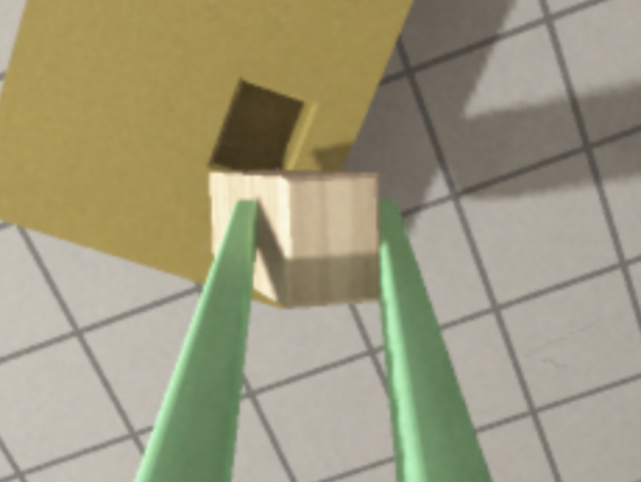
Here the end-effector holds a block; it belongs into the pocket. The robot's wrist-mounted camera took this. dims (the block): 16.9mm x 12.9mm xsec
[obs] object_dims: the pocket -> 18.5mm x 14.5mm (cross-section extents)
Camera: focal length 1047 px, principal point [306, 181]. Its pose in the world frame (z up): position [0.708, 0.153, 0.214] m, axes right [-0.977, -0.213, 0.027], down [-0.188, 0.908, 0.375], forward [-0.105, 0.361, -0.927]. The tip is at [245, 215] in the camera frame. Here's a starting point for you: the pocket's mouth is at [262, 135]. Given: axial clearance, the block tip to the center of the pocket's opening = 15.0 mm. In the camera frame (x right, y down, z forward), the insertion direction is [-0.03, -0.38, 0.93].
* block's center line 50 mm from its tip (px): [306, 232]
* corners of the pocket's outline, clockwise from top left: [243, 81], [312, 106], [280, 187], [212, 164]
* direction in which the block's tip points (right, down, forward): [-0.23, -0.02, 0.97]
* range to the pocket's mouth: 20.9 cm
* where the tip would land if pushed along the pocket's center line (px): [247, 185]
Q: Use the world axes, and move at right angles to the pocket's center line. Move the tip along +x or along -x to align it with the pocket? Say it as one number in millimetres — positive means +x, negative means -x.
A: -0.8
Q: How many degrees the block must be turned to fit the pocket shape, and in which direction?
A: 20° clockwise
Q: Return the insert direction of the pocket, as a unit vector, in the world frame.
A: [0.00, 0.00, -1.00]
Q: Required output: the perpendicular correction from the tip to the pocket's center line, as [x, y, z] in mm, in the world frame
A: [-0.8, -11.1, 0.0]
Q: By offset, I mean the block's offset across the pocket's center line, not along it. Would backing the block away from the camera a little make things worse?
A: Yes
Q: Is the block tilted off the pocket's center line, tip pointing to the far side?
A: yes
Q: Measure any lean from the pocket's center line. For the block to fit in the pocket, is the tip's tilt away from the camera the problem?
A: Yes
